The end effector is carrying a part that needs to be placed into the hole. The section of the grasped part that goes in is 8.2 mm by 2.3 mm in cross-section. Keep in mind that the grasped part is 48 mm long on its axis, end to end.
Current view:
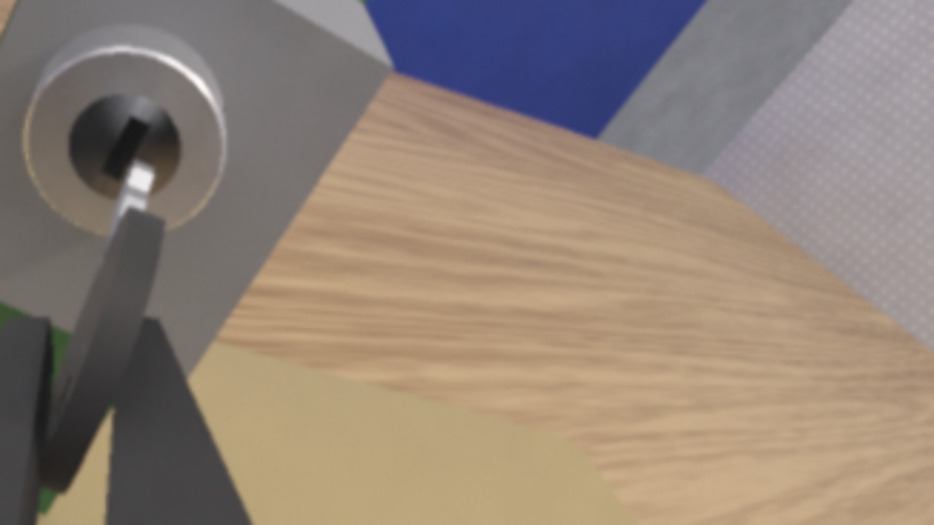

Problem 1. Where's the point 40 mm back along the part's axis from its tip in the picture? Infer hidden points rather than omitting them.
(87, 381)
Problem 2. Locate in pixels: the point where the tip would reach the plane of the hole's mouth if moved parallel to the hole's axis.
(141, 146)
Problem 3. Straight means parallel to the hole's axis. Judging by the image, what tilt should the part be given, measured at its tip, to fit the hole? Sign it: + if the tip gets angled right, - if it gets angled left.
-4°
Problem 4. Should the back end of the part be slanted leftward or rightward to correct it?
It should be slanted rightward.
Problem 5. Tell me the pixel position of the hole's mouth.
(124, 148)
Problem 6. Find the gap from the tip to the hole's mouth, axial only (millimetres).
7.9 mm
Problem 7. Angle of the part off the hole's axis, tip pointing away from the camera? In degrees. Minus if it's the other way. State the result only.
-5
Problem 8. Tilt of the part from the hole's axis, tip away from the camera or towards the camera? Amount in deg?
towards, 5°
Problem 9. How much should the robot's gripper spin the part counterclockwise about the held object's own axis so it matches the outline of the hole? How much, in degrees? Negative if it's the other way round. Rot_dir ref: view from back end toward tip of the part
-6
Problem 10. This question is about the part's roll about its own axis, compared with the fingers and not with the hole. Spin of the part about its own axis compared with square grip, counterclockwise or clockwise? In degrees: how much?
clockwise, 22°
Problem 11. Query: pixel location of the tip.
(139, 172)
